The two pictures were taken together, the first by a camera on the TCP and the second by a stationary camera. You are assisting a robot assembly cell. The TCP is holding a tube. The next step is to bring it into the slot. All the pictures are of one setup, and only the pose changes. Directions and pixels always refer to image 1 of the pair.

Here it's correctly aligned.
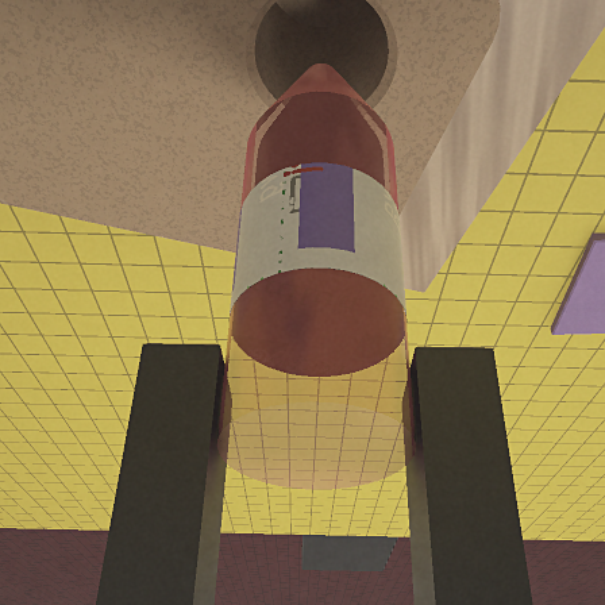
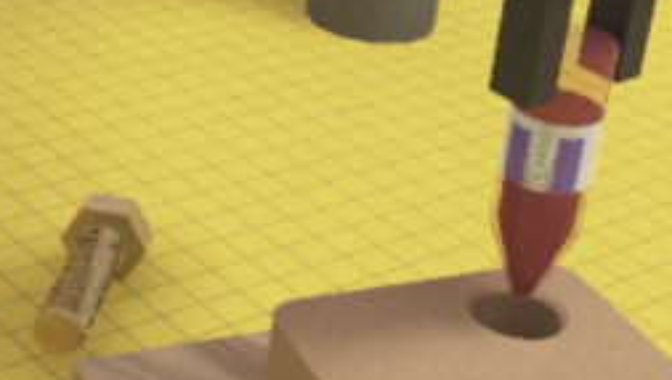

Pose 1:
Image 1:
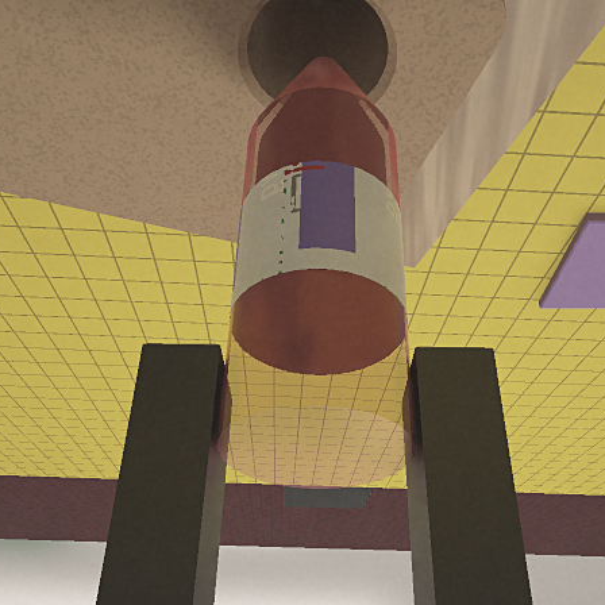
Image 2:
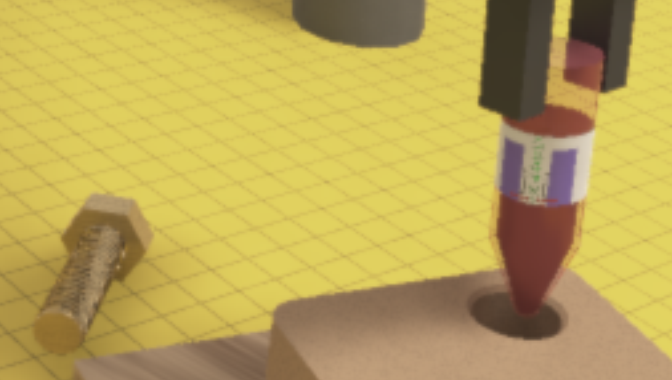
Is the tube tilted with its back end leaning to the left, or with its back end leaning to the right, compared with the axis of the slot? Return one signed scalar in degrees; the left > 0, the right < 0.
0
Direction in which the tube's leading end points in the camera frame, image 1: [0.02, -0.88, 0.47]

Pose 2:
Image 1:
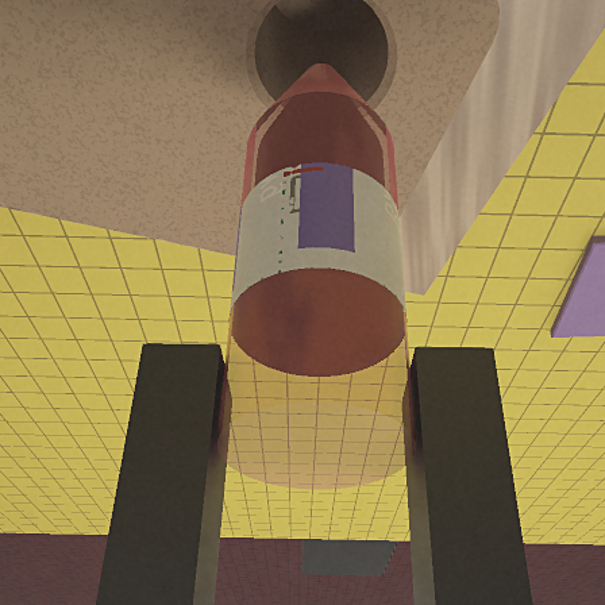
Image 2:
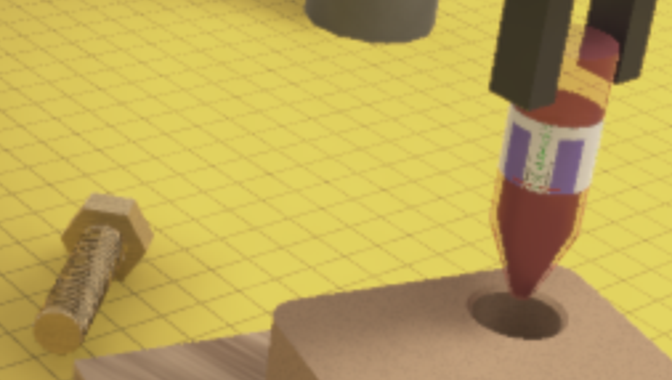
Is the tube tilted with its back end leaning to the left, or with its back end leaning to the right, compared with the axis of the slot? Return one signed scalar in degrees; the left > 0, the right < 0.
0
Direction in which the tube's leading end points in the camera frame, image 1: [0.02, -0.87, 0.49]

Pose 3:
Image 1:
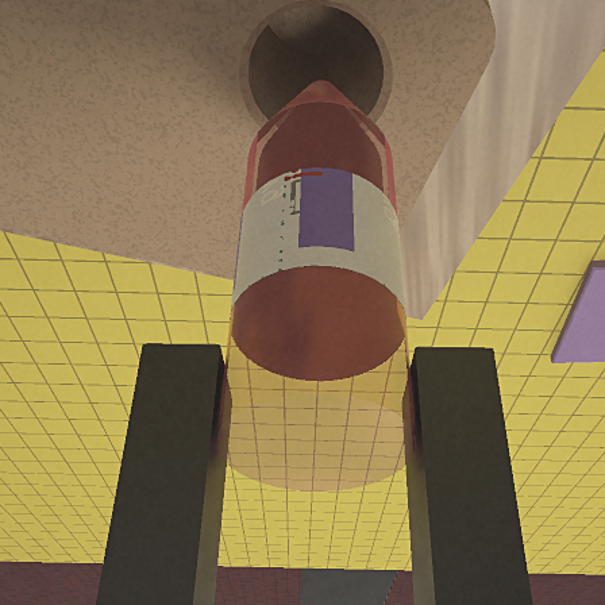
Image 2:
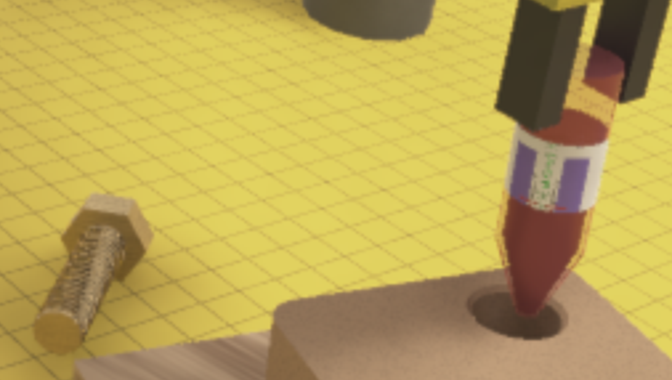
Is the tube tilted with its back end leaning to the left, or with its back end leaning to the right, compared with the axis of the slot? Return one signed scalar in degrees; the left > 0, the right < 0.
0
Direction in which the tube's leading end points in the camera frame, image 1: [0.02, -0.85, 0.53]
